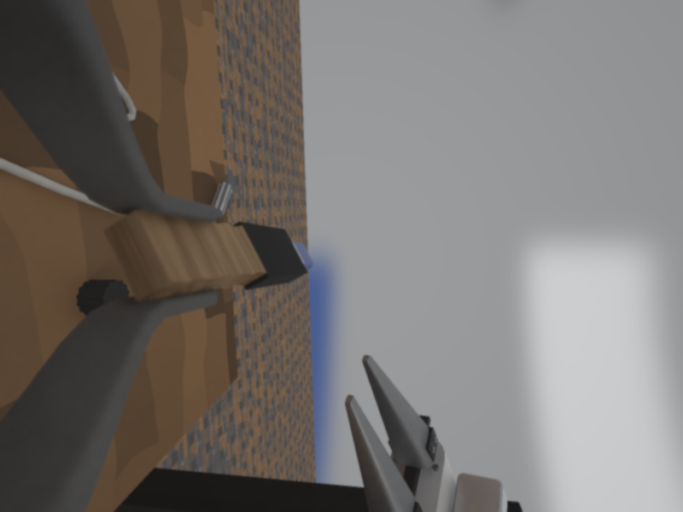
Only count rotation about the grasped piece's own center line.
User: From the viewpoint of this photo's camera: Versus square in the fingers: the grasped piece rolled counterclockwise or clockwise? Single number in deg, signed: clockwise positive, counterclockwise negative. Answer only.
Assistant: -29
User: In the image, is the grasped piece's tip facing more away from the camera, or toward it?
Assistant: away
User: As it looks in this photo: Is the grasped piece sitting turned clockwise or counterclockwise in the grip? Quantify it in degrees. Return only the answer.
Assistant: counterclockwise, 29 deg
